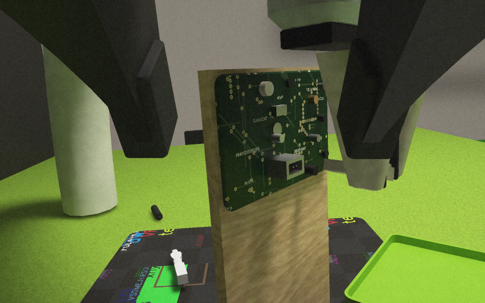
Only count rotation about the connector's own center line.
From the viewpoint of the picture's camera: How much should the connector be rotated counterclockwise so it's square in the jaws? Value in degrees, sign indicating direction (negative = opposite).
20

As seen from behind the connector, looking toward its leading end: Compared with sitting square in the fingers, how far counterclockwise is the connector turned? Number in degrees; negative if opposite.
-20

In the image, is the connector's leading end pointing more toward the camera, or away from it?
away
